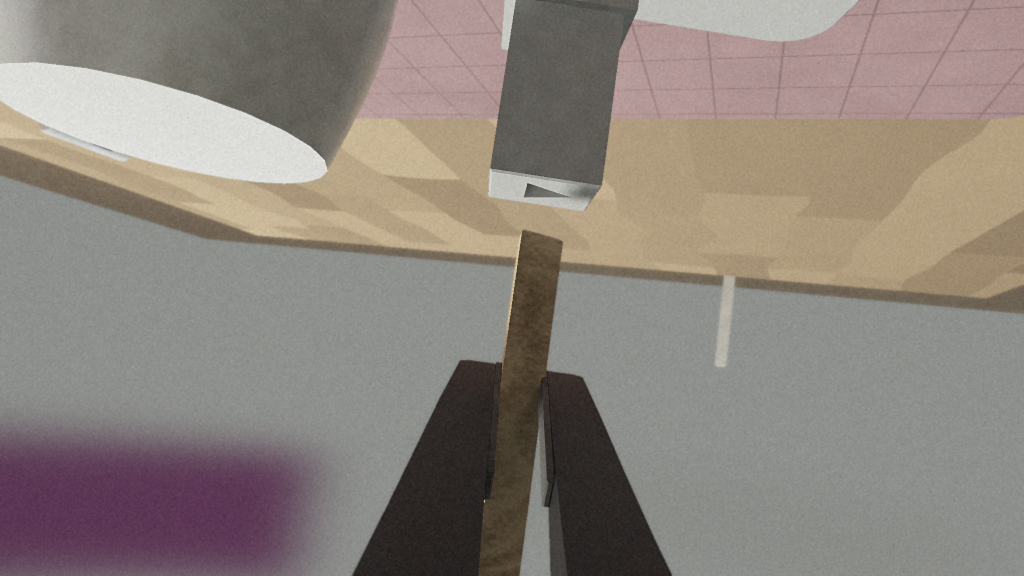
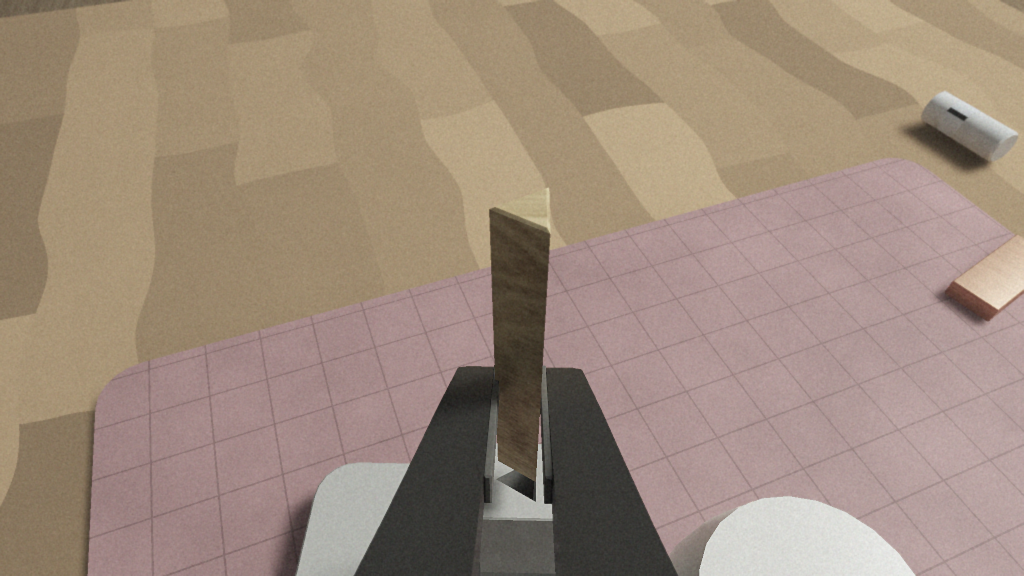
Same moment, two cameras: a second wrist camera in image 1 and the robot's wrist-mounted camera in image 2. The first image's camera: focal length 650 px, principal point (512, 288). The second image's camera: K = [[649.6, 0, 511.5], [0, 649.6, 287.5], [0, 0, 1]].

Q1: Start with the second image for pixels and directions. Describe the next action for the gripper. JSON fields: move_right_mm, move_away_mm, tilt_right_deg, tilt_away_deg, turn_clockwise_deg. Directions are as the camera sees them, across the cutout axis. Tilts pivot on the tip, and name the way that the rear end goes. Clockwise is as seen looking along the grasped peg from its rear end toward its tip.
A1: {"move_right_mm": 0.0, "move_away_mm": 0.0, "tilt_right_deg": 0, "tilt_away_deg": 0, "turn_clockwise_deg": 0}
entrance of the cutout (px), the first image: (541, 192)
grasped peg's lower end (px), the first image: (534, 235)
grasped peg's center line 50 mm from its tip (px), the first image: (497, 508)
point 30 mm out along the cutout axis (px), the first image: (518, 350)
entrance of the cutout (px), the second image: (522, 479)
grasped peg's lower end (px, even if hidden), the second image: (523, 462)
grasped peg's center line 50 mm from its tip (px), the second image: (526, 311)
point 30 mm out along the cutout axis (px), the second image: (525, 407)
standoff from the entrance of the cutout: 8 mm
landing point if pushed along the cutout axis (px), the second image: (522, 479)
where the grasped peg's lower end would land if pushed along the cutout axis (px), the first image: (541, 192)
